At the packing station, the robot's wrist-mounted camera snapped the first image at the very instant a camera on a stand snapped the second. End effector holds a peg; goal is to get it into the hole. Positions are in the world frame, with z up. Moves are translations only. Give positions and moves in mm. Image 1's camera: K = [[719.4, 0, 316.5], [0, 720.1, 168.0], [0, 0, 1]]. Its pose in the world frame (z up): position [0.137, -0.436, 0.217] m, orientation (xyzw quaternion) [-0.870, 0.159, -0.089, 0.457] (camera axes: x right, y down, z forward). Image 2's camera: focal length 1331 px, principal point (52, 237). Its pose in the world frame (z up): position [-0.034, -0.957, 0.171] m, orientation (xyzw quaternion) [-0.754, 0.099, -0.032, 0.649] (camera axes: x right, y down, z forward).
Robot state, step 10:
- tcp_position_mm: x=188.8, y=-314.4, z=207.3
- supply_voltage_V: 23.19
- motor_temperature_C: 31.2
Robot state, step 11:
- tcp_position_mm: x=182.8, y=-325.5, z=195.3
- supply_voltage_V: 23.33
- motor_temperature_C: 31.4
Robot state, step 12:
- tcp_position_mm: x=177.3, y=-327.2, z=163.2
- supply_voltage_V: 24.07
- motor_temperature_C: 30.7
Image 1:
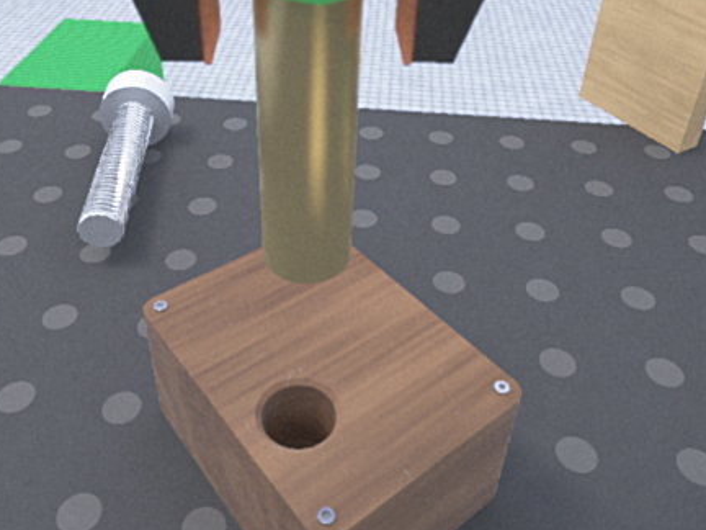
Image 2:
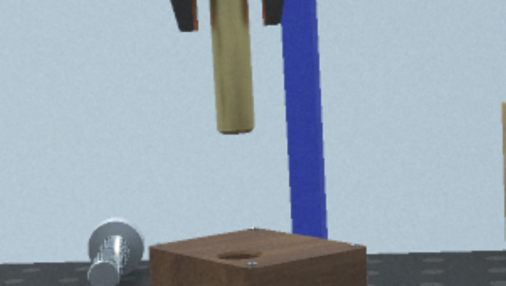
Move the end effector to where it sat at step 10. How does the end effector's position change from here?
x=11.5, y=12.8, z=44.1
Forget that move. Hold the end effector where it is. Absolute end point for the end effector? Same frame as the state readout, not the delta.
x=177.3, y=-327.2, z=163.2
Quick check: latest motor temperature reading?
30.7 C
